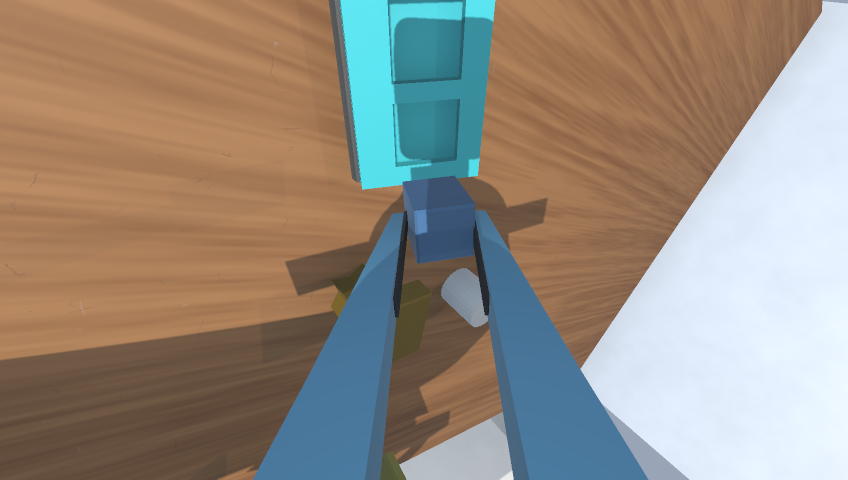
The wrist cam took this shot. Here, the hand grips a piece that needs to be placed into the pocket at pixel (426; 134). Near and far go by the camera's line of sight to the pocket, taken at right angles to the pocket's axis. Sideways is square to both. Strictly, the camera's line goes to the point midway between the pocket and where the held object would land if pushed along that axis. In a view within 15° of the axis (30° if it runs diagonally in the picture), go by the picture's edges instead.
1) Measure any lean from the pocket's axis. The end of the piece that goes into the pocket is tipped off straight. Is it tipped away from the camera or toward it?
away
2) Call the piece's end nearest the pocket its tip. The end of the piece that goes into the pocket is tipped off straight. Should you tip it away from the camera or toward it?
toward
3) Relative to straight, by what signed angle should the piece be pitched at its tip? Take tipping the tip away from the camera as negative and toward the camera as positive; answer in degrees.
+9.3°
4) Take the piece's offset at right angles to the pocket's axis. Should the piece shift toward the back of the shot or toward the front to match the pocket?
Toward the front
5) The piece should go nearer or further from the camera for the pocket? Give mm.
Nearer, 6.1 mm.
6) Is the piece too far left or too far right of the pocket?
left
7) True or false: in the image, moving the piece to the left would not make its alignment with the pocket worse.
False
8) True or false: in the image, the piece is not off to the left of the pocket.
False
